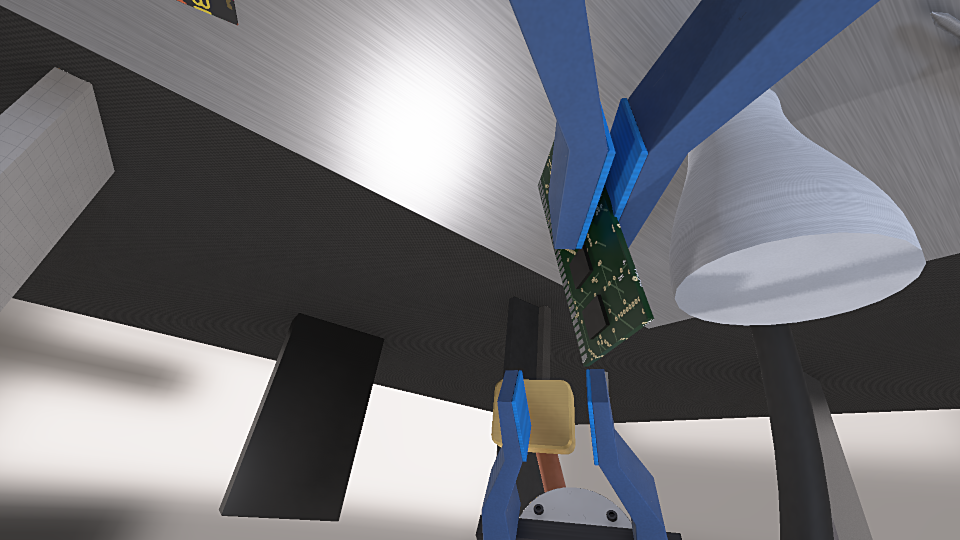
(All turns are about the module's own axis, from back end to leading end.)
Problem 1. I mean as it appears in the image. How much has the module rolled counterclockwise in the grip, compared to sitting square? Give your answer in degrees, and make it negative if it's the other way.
+9
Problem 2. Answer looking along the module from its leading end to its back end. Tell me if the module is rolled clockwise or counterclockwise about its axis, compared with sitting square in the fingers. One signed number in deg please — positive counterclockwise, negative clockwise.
-9
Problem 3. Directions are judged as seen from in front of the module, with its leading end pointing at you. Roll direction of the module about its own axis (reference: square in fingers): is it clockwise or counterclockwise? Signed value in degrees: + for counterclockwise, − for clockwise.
-9
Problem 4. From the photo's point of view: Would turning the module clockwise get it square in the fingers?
yes
